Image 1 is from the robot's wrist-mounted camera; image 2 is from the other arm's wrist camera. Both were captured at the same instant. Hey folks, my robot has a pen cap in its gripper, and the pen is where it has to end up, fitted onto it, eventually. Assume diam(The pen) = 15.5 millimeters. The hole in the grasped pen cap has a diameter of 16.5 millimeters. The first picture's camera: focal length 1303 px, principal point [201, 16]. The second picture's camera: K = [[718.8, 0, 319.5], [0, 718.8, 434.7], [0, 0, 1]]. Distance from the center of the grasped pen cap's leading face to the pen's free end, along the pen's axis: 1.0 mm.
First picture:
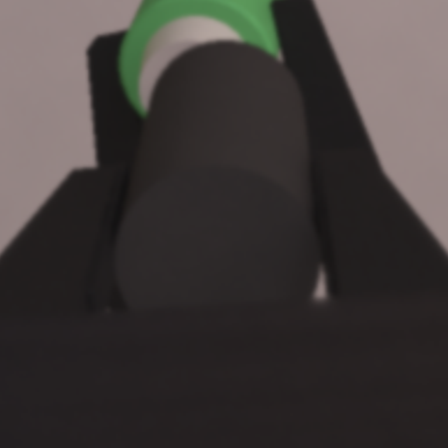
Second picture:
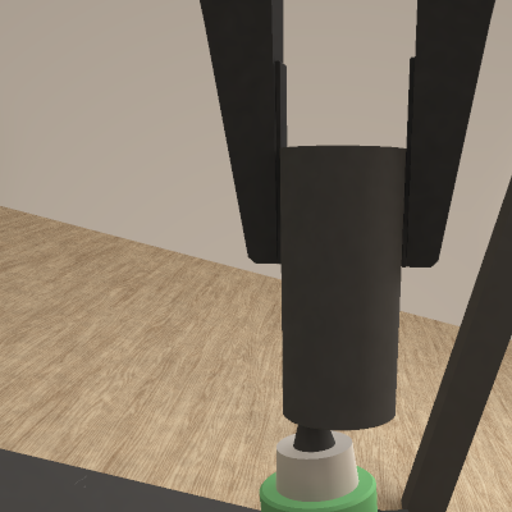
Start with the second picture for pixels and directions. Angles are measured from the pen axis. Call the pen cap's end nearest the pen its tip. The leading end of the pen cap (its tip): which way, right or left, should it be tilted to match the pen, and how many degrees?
Right, 4.4°
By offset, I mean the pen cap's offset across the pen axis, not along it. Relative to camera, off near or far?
Near
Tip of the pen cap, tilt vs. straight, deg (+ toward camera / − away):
2.5°
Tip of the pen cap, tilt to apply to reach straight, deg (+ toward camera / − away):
-2.5°
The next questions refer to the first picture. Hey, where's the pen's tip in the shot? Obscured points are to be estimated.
[186, 105]
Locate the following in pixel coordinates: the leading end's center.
[226, 113]
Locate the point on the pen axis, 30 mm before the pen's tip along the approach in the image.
[156, 211]
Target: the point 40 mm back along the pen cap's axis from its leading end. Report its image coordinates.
[218, 246]
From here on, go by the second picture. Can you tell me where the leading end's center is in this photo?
[339, 413]
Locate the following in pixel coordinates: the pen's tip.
[312, 416]
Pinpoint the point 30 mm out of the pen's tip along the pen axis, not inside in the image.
[298, 246]
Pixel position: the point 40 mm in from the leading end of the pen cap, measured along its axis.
[342, 173]
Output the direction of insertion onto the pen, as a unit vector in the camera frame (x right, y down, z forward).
[0.07, 0.93, 0.36]
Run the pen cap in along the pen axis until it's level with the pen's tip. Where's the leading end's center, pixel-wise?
[339, 418]
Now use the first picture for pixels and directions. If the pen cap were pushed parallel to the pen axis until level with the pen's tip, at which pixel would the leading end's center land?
[226, 110]
